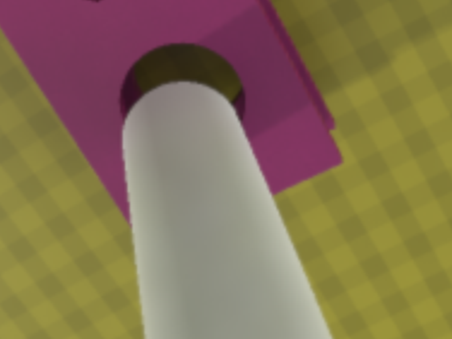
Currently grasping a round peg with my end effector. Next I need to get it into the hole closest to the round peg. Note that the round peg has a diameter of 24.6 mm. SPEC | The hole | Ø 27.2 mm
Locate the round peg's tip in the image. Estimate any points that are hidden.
(181, 135)

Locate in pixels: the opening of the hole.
(182, 102)

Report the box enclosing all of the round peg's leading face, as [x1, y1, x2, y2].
[129, 86, 232, 183]

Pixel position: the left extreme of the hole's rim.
(120, 91)

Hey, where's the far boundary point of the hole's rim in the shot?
(171, 159)

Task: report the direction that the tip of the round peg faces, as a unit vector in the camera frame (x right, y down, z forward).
[-0.15, -0.59, 0.80]

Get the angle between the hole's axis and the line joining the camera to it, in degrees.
19°

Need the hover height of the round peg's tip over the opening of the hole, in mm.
8.8 mm

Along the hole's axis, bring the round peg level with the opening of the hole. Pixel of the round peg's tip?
(183, 121)

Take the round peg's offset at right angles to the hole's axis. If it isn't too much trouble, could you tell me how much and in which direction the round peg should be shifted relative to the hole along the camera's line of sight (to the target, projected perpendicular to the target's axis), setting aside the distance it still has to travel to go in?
4.2 mm toward the camera

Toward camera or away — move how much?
4.2 mm toward the camera.

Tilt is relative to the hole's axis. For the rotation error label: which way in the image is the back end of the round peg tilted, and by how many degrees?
Right, 9°

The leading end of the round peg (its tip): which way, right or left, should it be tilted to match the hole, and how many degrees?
Right, 9°

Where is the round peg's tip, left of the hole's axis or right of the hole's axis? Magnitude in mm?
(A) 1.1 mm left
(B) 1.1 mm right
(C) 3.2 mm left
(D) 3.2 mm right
B

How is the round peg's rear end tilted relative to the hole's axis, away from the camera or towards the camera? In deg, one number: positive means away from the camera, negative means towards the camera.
-3
